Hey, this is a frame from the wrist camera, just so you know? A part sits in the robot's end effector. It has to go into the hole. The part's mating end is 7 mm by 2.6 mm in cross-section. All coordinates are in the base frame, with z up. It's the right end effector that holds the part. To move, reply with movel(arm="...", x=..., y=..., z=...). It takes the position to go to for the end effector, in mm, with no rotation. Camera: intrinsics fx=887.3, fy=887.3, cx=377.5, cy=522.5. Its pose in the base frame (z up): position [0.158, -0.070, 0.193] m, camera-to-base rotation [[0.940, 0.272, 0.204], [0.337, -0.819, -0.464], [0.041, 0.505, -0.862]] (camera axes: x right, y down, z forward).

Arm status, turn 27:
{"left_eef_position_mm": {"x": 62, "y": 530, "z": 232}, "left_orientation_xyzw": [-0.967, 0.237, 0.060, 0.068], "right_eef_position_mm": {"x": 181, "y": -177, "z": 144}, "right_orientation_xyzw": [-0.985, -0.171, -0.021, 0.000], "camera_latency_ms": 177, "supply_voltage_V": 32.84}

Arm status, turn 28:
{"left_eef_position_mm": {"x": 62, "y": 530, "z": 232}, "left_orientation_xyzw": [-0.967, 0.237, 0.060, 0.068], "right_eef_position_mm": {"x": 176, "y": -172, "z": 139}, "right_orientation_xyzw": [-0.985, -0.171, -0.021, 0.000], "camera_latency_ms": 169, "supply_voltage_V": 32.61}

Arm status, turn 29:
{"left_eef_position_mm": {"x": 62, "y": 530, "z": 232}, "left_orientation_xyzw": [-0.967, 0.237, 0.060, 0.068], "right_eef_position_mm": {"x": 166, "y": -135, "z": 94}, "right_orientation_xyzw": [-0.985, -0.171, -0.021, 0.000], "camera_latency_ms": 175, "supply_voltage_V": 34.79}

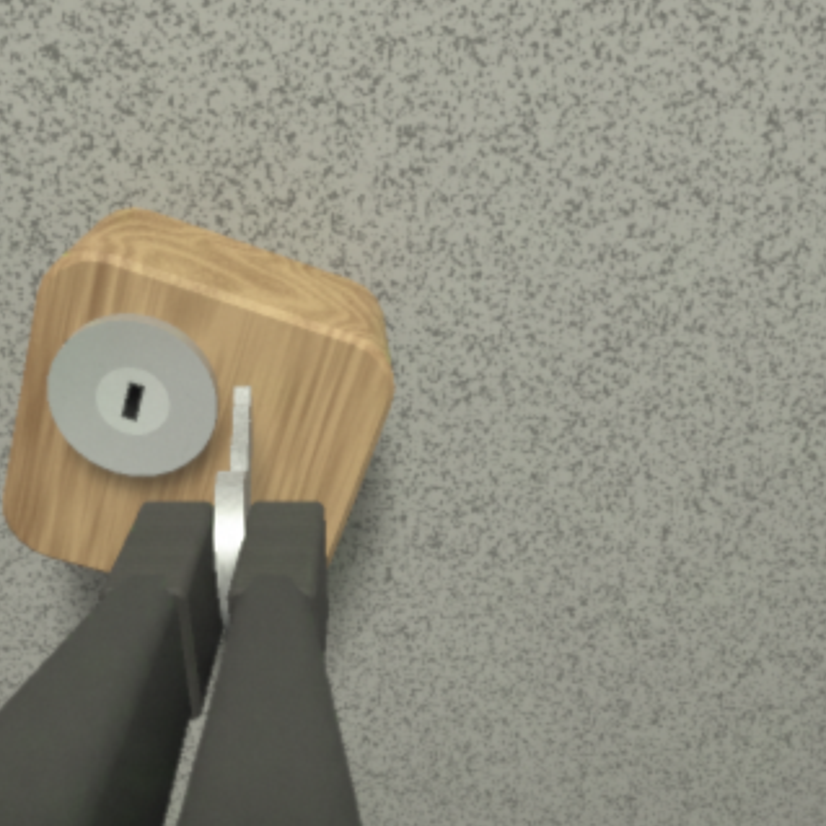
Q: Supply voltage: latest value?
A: 34.79 V
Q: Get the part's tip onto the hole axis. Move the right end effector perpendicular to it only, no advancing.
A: movel(arm="right", x=148, y=-145, z=94)
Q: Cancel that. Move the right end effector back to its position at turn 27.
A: movel(arm="right", x=181, y=-177, z=144)
